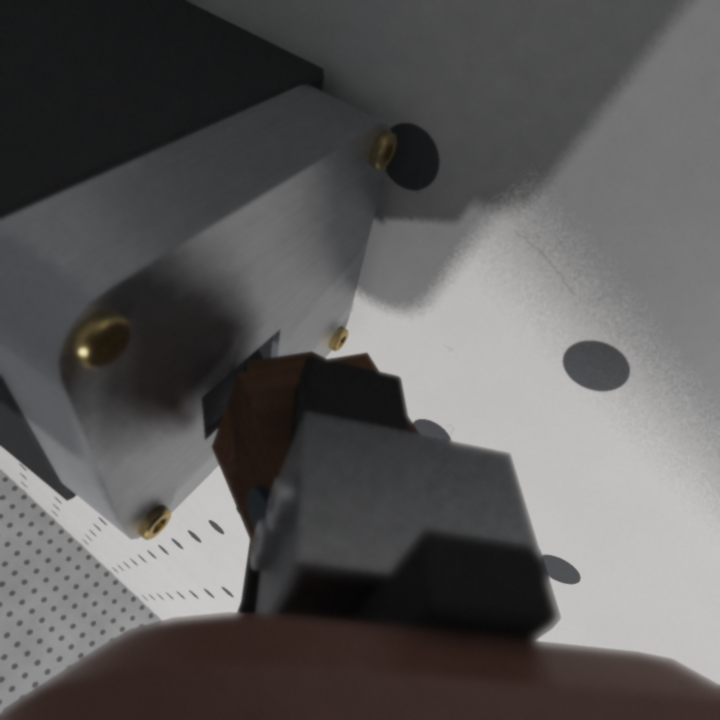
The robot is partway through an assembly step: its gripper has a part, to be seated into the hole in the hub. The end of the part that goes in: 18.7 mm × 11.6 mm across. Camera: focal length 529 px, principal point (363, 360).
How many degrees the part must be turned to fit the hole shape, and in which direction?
12° counterclockwise
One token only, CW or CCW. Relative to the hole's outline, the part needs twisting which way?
CCW
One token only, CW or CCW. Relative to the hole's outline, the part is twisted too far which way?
CW
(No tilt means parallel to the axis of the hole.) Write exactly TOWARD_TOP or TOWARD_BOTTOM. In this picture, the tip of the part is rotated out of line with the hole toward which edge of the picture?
TOWARD_TOP
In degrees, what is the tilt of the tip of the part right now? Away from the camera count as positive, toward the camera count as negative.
+14°
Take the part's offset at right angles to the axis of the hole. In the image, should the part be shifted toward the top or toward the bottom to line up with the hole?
Toward the bottom
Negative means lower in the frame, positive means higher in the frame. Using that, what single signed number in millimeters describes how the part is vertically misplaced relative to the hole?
+6 mm
